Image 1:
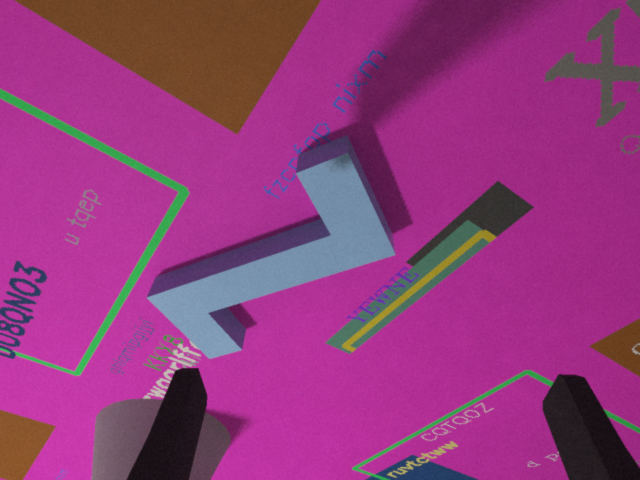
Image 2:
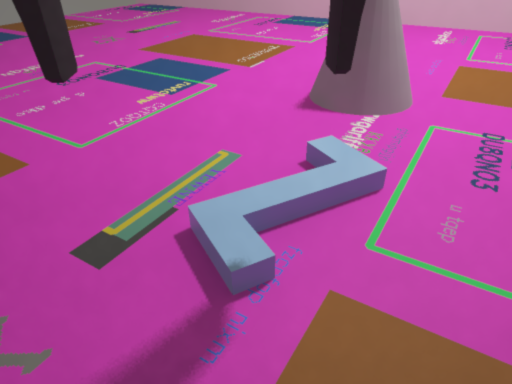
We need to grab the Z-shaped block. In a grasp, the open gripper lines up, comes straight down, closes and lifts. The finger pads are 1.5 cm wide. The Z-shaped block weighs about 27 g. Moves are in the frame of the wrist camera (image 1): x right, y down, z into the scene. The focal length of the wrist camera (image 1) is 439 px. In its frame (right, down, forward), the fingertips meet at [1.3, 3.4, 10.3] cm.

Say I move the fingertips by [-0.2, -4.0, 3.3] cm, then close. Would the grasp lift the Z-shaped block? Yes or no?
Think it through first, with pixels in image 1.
Open fingertips: [223, 221] and [485, 223]
Their height above the table: 2.0 cm
Way in: clear.
Between the pads: nothing. They close 0.8 cm short of it.
Answer: No

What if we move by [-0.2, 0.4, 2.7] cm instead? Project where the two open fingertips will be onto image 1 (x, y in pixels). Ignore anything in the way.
[219, 367] and [492, 372]

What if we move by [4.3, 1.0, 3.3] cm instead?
[368, 378] and [632, 383]

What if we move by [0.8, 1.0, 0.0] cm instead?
[238, 423] and [585, 430]
